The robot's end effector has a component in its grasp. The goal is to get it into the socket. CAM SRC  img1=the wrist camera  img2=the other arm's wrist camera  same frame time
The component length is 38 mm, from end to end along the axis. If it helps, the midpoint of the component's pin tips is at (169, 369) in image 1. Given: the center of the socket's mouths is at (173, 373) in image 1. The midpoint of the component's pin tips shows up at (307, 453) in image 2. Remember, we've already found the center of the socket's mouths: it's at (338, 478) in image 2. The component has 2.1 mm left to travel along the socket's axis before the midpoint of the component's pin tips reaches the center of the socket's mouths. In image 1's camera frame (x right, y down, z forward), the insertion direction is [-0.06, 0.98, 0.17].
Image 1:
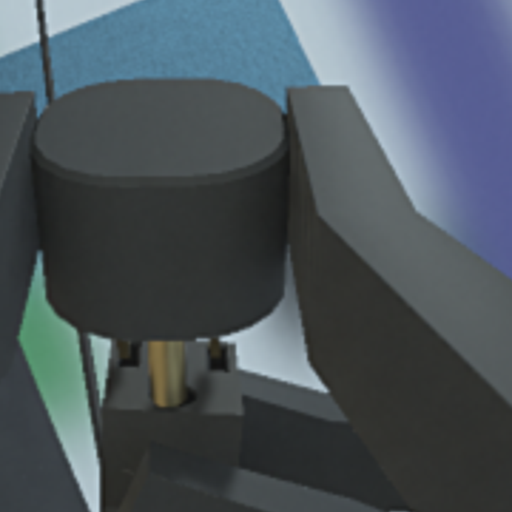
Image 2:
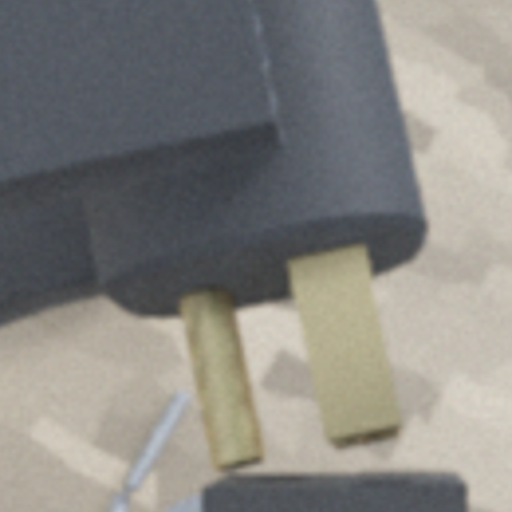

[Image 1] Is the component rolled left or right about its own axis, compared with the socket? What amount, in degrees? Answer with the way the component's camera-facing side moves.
0.0 degrees
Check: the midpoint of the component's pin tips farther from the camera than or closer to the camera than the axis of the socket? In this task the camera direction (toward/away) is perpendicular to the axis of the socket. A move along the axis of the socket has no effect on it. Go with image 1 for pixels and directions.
closer
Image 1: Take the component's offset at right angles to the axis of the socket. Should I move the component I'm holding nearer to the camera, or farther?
I should move it farther.
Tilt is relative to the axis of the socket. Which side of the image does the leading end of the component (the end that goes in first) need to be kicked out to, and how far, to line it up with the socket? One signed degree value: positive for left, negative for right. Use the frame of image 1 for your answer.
4.4°
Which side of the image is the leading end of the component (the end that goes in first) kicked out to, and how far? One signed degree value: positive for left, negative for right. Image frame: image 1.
-4.4°
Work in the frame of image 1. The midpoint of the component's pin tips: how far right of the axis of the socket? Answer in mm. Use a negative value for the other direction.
-0.6
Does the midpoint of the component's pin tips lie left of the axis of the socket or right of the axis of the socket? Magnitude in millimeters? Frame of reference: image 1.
left, 0.6 mm
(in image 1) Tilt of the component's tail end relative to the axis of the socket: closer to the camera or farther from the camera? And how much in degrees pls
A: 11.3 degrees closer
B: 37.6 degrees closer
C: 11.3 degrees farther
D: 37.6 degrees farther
A
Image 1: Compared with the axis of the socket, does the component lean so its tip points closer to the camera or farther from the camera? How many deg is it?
farther, 11.3 degrees
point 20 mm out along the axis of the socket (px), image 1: (181, 242)
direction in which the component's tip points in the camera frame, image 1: [0.02, 0.93, 0.36]
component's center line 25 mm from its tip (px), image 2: (249, 172)
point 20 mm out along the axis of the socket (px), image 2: (335, 241)
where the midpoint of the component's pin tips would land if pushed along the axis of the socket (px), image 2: (307, 478)
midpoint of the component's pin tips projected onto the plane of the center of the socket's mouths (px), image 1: (168, 382)
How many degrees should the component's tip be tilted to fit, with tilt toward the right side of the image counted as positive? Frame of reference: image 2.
-10.9°
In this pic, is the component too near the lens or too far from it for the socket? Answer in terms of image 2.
Too far
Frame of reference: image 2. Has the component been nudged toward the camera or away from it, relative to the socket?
Away from it
